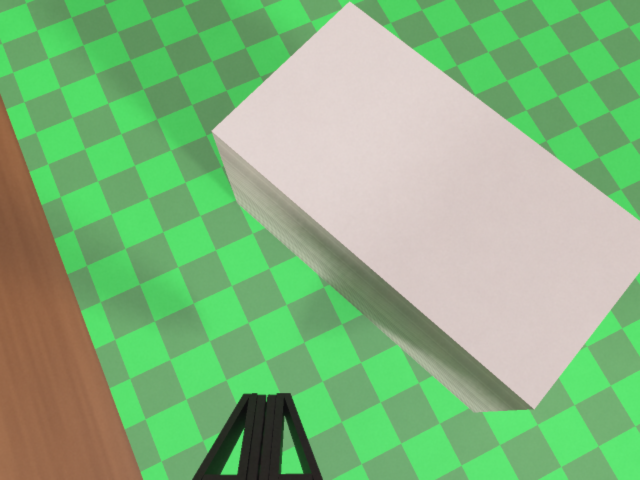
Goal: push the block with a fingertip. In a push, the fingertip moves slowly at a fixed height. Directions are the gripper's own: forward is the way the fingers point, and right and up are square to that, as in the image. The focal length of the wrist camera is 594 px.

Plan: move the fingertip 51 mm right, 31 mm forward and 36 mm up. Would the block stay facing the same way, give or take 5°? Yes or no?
No
